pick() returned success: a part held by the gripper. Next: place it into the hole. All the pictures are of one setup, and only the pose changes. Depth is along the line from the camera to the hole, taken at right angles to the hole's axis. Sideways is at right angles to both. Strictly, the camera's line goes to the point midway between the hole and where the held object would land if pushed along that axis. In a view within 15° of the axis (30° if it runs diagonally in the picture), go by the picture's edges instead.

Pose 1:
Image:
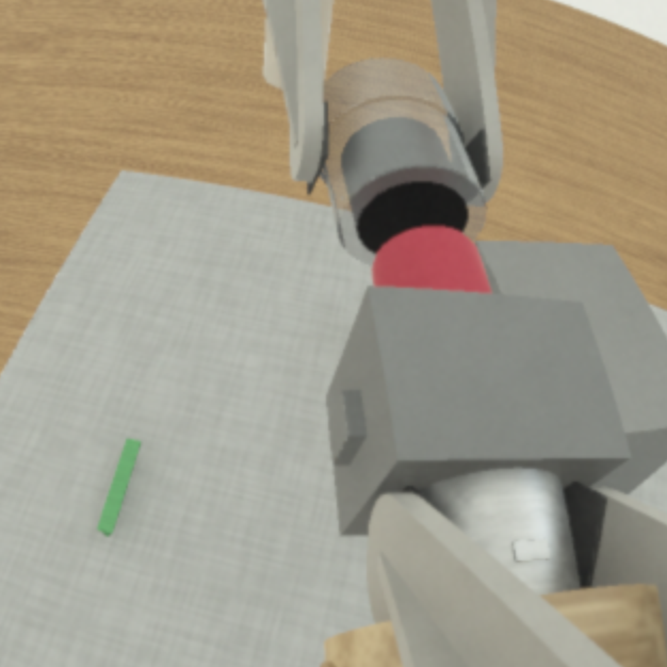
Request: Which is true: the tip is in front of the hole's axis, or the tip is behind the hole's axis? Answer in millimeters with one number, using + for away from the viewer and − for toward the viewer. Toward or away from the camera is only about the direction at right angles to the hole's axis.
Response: 0

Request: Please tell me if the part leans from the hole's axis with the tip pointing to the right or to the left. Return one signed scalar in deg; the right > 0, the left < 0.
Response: 0.0

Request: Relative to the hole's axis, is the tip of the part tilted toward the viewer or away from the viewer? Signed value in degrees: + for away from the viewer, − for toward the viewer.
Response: 0.0

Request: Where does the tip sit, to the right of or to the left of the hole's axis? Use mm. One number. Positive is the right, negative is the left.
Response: 0

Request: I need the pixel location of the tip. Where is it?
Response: (424, 262)

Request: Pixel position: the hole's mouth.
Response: (413, 223)

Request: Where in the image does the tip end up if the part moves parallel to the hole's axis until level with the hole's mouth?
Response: (413, 223)

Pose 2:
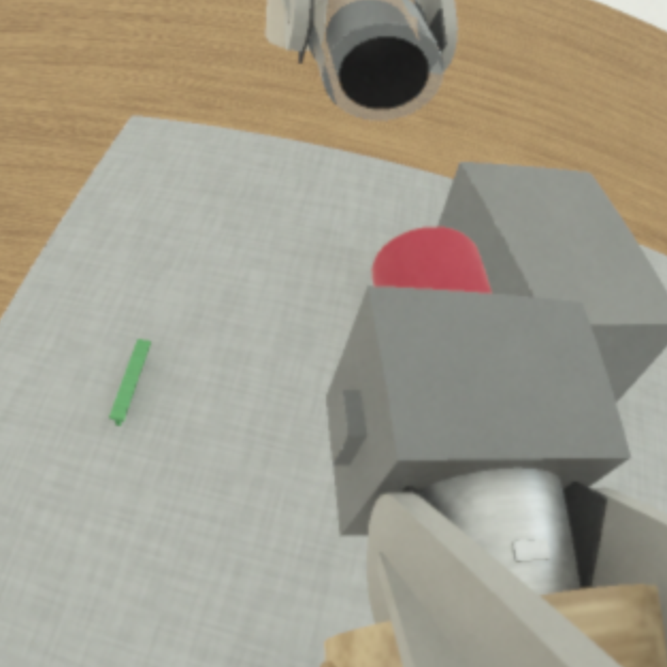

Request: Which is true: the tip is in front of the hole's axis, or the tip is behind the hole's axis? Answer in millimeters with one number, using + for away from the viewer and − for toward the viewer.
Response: 0

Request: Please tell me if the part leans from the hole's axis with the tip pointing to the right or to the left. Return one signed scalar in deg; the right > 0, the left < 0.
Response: -0.9

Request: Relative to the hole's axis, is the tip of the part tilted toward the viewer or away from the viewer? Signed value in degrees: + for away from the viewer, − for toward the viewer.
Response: +1.0

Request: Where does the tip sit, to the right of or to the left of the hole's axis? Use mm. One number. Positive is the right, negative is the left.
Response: -5

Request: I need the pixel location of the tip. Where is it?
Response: (424, 262)

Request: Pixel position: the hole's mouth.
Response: (384, 74)

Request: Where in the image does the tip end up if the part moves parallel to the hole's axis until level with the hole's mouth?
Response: (368, 80)
